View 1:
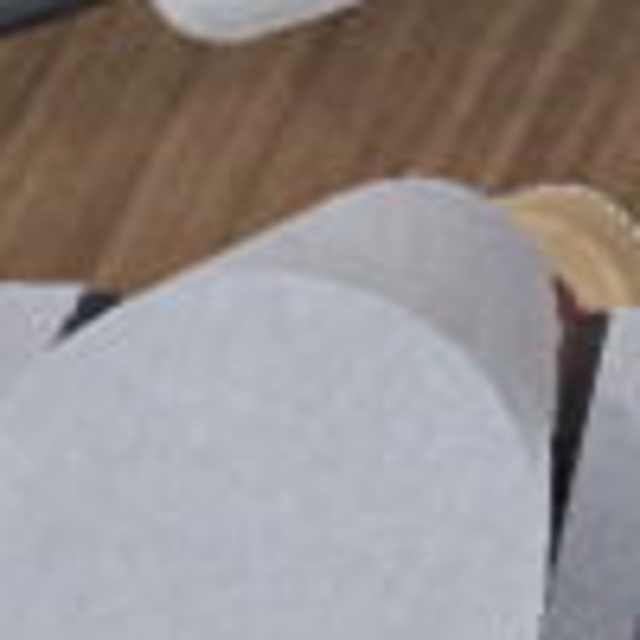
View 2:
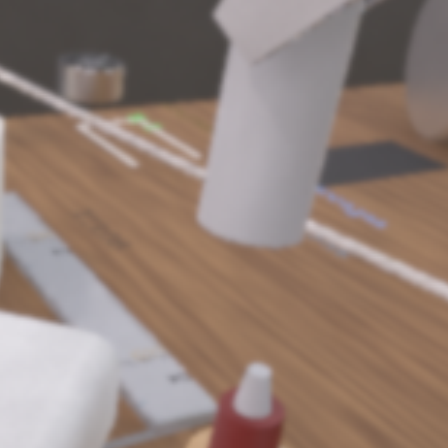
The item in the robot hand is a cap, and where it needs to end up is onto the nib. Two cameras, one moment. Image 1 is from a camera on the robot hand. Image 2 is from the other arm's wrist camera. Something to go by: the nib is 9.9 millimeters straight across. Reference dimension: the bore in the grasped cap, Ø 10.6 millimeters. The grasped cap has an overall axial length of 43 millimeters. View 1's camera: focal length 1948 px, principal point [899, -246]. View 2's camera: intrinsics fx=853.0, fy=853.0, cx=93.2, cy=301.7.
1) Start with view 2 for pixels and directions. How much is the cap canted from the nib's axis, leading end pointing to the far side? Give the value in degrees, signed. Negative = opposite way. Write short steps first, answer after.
Leading end at [250, 228]
20 mm back along its center line: [287, 61]
If it were straight, that would be at [279, 63]
The difference has a component of 3.4 px to the far side
At about 2.11 px/mm, that's 3.4 / 2.11 = 1.6 mm
Its back end leans asin(1.6 / 20) = 5° that way, so its leading end points to the near side
Final answer: -5

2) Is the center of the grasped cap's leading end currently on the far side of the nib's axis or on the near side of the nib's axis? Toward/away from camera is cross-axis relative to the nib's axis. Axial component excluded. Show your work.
Leading end at [250, 228], nib at [259, 370]
Gap along the axis ≈ 19.0 mm
Pushed straight on, it lands at [226, 357]
Its miss has a component of 6.0 px to the far side
Scale that way ≈ 4.06 px/mm
Offset = 6.0 / 4.06 = 1.5 mm
Final answer: Far side

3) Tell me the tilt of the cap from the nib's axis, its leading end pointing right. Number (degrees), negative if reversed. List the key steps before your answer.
Leading end at [250, 228]
20 mm back along its center line: [287, 61]
If it were straight, that would be at [279, 63]
The difference has a component of 6.4 px right
At about 9.12 px/mm, that's 6.4 / 9.12 = 0.7 mm
Its back end leans asin(0.7 / 20) = 2° that way, so its leading end points left
Final answer: -2
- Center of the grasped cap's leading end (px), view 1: [405, 331]
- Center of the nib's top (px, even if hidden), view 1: [469, 380]
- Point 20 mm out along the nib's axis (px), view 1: [402, 450]
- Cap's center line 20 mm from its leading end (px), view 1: [355, 407]
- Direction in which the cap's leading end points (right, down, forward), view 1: [-0.16, 0.16, 0.97]
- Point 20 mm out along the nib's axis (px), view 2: [288, 231]
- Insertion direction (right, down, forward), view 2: [-0.07, 0.87, 0.50]
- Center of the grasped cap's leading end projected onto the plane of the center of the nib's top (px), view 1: [467, 286]
